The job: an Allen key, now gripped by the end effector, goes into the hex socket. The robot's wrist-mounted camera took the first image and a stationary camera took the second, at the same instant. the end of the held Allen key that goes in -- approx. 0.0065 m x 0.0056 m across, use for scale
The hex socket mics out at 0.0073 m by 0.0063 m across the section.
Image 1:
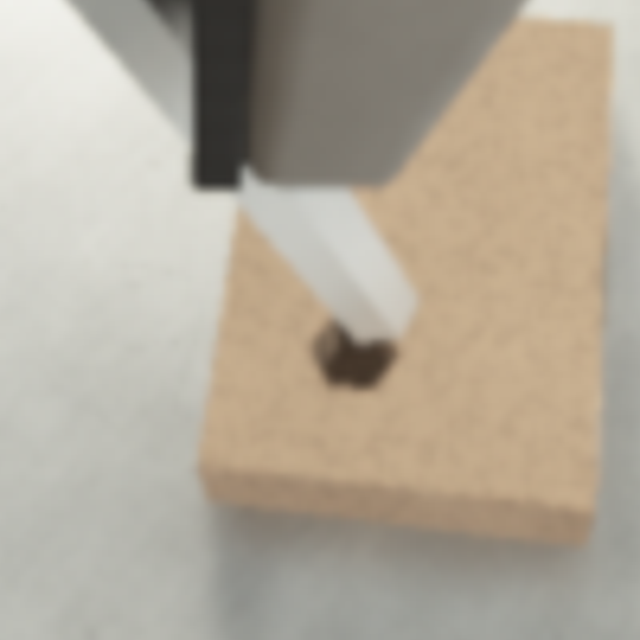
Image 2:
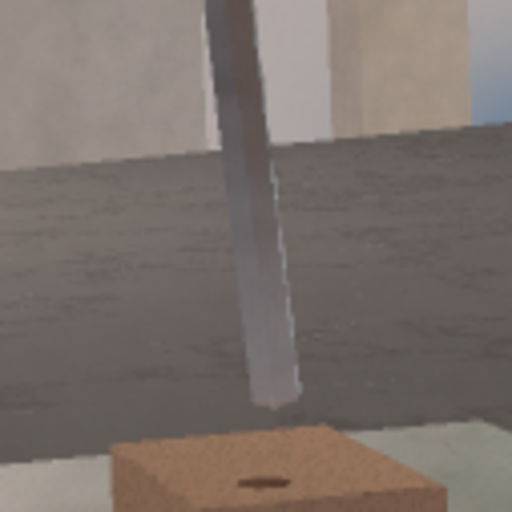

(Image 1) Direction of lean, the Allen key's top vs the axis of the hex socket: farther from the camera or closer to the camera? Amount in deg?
closer, 9°
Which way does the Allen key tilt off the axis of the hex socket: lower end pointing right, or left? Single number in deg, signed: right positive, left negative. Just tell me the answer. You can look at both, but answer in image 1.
9
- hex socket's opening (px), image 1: x=353, y=350
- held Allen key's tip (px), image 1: x=377, y=304
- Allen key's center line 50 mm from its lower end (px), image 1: x=208, y=77
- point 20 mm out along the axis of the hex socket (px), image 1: x=346, y=246
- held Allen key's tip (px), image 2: x=276, y=398
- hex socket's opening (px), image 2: x=263, y=482
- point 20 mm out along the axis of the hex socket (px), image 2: x=257, y=317
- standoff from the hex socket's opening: 10.0 mm
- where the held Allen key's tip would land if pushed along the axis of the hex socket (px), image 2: x=279, y=481
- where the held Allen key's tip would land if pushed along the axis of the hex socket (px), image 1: x=379, y=353
